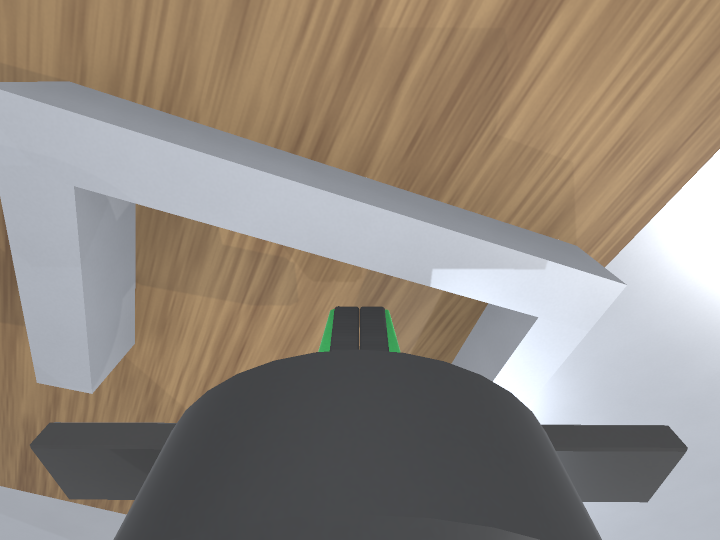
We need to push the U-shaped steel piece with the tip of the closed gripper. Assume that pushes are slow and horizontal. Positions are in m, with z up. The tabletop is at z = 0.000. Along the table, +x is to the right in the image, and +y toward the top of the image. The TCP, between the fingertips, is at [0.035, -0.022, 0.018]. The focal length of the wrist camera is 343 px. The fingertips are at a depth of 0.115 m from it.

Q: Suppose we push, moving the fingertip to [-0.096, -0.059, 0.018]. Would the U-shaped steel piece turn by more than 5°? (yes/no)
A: no

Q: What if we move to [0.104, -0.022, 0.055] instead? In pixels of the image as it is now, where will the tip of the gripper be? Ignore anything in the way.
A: [643, 430]

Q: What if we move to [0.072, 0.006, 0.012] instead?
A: [479, 246]

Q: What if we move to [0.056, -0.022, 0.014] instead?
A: [418, 323]

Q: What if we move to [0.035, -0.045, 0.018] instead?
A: [359, 379]
